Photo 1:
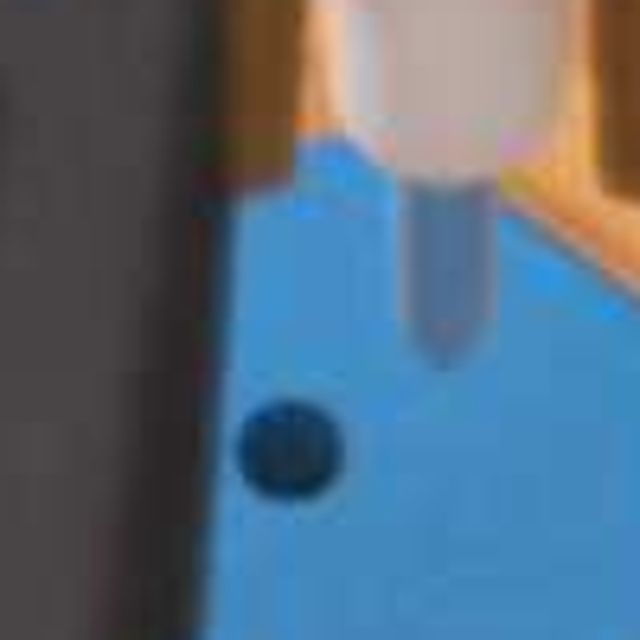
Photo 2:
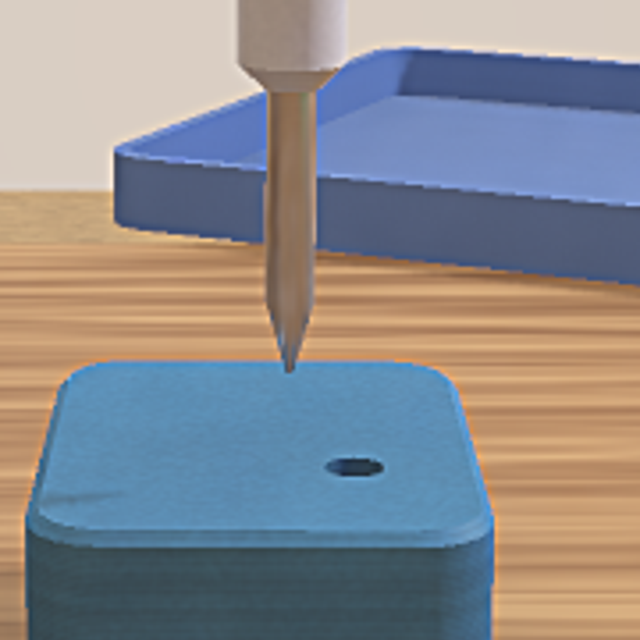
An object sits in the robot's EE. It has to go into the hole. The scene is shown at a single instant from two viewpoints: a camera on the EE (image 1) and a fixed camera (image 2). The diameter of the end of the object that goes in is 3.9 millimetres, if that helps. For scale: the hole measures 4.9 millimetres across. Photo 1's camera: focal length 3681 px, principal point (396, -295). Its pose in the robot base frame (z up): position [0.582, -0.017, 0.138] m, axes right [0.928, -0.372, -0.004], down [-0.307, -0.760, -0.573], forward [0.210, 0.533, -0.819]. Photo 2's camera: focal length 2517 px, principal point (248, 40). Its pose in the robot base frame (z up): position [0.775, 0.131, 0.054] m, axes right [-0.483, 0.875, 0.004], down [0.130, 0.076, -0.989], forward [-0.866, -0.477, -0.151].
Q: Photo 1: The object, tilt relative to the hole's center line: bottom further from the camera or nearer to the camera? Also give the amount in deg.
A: 0°
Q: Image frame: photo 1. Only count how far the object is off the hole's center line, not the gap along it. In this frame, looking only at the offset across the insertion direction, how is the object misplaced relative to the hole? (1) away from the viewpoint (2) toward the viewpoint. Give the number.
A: 2
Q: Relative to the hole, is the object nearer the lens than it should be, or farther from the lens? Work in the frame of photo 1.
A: Nearer
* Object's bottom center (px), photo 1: (443, 371)
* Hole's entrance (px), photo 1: (290, 450)
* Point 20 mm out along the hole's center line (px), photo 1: (276, 239)
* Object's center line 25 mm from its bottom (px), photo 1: (448, 72)
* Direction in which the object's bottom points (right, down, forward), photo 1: [0.00, 0.57, 0.82]
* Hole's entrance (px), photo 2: (354, 467)
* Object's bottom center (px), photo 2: (289, 373)
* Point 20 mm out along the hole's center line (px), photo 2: (357, 223)
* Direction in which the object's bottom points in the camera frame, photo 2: [0.00, 0.99, 0.15]
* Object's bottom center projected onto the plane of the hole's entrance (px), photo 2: (289, 482)
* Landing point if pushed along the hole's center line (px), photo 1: (442, 459)
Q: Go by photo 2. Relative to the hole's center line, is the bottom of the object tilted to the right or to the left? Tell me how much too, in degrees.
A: 0°
